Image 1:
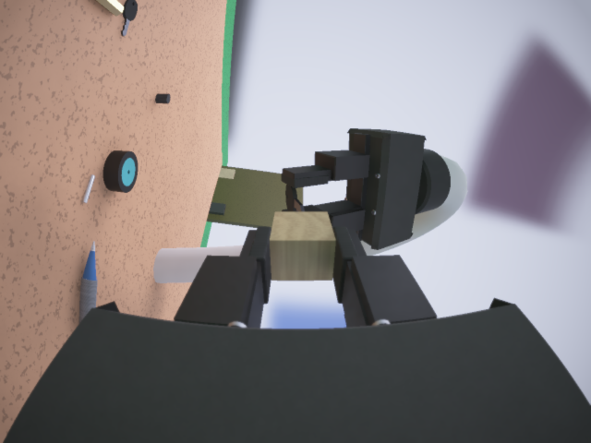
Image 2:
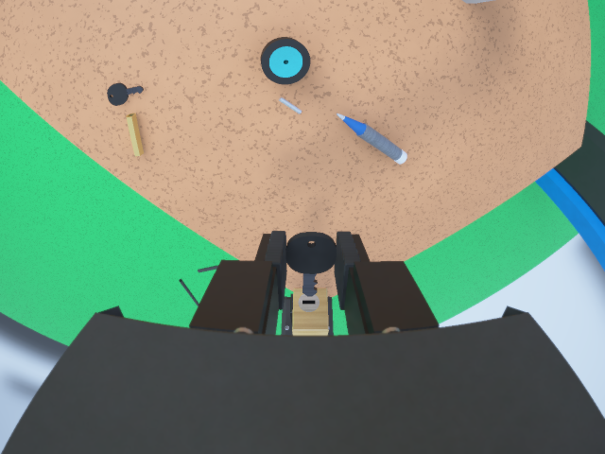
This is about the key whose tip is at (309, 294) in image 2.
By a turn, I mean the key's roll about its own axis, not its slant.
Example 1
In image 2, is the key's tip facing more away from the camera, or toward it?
away
